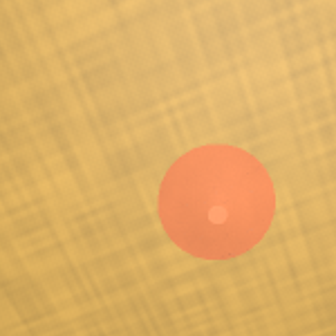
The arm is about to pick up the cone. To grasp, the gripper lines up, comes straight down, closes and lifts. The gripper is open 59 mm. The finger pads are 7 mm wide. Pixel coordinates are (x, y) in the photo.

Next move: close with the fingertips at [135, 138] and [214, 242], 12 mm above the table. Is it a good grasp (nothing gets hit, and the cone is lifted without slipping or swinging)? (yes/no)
no
